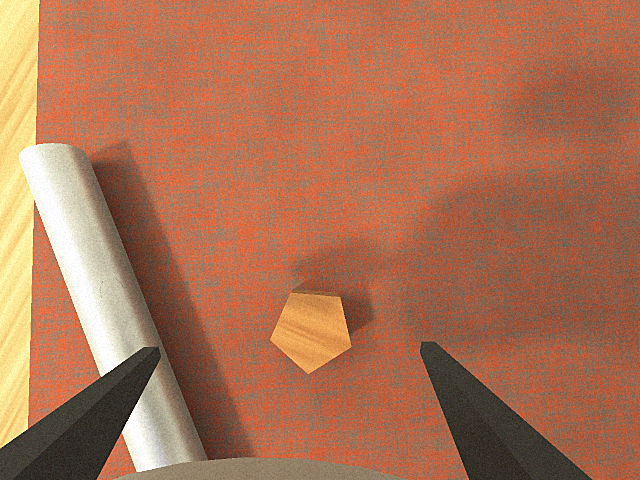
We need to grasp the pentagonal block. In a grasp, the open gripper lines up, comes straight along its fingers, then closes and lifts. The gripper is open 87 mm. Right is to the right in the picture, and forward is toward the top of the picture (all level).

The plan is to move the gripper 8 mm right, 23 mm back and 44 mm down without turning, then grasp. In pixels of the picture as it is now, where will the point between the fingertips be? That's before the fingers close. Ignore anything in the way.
[314, 367]

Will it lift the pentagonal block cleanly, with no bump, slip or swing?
No.

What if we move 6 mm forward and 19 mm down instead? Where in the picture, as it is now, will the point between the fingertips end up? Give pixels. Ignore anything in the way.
[295, 317]

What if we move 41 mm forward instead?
[293, 226]
